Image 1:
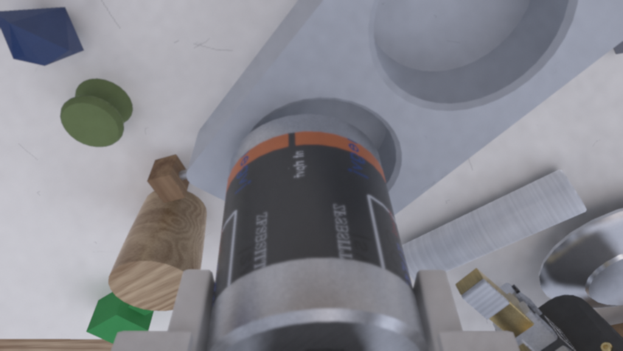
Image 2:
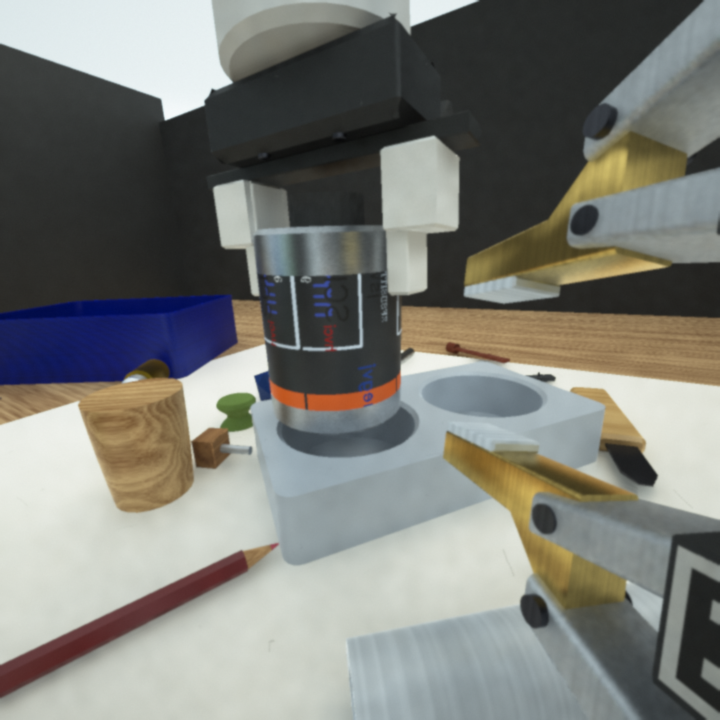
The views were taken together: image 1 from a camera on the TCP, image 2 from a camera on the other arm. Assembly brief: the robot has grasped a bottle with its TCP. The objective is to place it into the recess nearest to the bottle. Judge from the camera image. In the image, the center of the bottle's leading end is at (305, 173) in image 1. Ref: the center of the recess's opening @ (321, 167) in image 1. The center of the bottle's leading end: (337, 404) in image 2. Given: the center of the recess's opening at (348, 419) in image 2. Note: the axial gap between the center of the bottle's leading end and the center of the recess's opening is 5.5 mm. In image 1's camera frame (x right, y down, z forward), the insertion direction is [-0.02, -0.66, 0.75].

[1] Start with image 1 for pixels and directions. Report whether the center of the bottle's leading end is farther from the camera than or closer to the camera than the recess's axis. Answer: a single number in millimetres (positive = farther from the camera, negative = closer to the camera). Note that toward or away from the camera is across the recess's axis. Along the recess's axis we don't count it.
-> -1.8

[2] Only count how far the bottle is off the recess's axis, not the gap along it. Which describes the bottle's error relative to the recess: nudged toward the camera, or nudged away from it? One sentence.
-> It's nudged toward the camera.
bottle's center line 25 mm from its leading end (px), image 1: (308, 220)
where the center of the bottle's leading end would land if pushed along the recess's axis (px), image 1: (305, 164)

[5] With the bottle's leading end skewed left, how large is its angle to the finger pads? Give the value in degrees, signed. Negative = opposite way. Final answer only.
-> 3

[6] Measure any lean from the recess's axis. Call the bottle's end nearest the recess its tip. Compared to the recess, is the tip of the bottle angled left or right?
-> Left.

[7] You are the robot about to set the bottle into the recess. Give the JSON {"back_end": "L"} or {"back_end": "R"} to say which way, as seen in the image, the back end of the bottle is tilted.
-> {"back_end": "R"}
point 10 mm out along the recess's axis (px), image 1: (322, 183)
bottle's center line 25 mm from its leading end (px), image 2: (334, 355)

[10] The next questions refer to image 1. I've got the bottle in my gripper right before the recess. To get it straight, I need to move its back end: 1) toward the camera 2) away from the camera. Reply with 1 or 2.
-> 1

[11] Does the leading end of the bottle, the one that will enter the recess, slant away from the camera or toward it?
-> toward
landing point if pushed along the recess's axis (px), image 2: (338, 415)
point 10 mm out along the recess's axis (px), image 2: (347, 399)
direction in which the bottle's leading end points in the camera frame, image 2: [0.03, 0.95, 0.32]

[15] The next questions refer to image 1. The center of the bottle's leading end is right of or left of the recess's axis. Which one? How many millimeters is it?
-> 6.6 mm left

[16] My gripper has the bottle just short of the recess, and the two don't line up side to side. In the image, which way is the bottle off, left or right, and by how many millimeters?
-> Left, 6.6 mm

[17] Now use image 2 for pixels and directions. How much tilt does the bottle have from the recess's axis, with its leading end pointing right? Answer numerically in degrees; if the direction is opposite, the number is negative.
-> -1
